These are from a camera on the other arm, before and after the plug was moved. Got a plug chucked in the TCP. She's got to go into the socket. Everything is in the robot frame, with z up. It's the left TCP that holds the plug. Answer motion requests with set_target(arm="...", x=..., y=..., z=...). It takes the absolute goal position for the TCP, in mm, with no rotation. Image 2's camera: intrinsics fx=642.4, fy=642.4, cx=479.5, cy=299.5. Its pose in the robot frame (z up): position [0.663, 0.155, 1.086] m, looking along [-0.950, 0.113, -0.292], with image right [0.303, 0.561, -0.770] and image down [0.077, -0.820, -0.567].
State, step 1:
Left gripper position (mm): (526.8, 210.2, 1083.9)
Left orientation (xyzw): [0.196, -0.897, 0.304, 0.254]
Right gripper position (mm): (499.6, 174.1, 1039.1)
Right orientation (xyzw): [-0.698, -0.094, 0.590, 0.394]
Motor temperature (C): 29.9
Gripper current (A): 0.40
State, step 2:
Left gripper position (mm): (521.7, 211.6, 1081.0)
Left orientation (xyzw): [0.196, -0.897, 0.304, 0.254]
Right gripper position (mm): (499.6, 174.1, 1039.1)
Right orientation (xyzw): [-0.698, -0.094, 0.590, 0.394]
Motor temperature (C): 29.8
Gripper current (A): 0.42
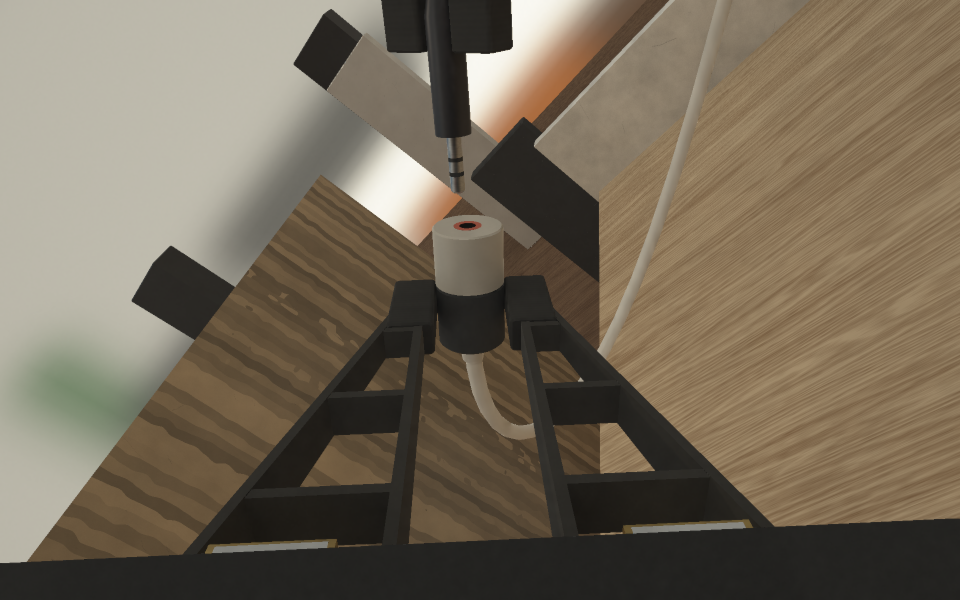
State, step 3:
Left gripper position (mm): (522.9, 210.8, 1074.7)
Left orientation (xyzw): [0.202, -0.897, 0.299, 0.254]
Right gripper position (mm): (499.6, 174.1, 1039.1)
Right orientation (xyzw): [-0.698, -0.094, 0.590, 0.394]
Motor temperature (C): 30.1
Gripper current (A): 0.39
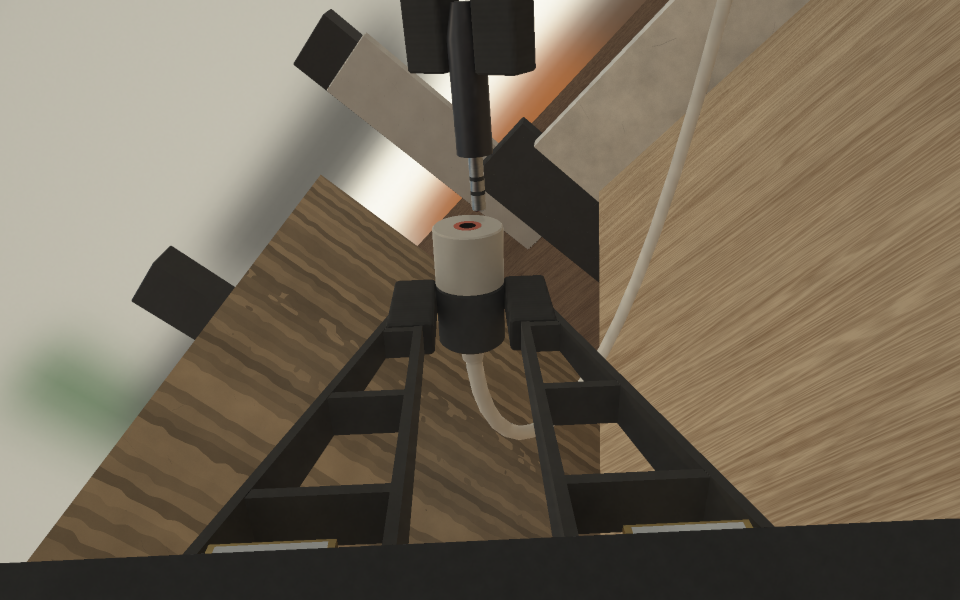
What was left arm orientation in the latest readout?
[0.202, -0.897, 0.299, 0.254]
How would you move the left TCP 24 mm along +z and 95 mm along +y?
set_target(arm="left", x=522.9, y=305.8, z=1098.7)
